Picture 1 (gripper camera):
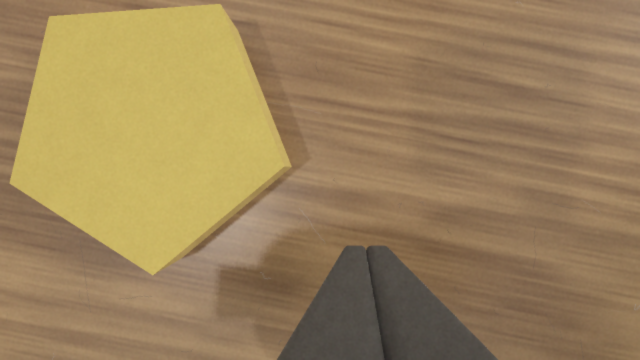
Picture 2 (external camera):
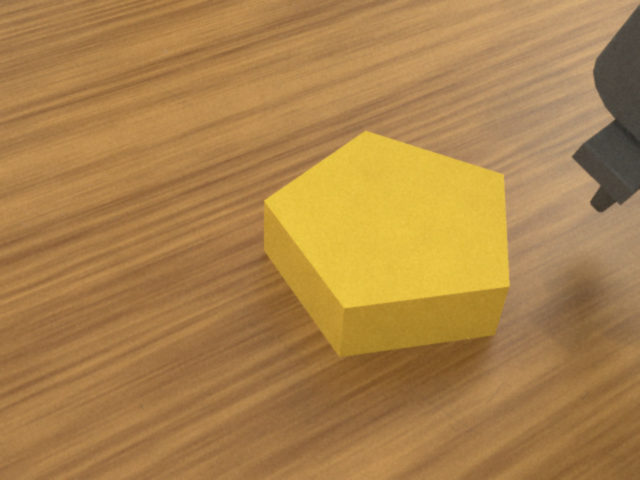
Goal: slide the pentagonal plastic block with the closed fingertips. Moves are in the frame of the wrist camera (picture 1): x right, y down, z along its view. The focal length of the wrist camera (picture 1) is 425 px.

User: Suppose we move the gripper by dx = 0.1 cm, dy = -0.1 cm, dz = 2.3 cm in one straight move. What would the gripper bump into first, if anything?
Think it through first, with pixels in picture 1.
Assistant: Path of the gripper's tip: (365, 251) to (360, 238)
Height above the table: 1.4 cm to -1.0 cm
After 1.3 cm, a finger hits the table at (350, 249).
Answer: The table

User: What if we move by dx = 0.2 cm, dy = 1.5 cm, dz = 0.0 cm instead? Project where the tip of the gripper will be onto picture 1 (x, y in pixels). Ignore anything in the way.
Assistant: (373, 305)
